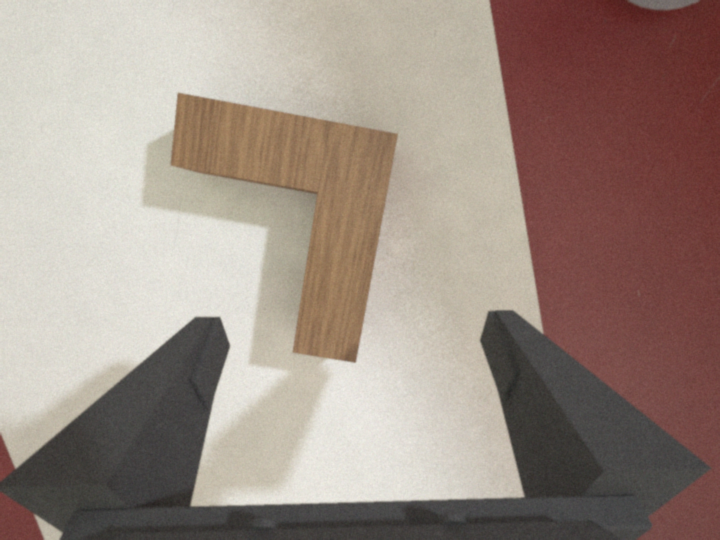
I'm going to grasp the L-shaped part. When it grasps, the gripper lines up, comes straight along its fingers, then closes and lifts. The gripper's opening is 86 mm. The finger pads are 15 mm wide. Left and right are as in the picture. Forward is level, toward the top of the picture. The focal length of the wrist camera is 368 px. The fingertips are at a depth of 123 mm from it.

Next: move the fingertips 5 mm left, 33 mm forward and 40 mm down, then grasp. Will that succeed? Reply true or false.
true

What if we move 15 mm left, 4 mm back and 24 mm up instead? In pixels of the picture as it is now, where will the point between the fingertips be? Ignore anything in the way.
(301, 369)

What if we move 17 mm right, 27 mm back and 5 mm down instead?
(401, 396)

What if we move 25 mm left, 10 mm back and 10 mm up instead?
(275, 367)

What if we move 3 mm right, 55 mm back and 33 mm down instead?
(362, 425)
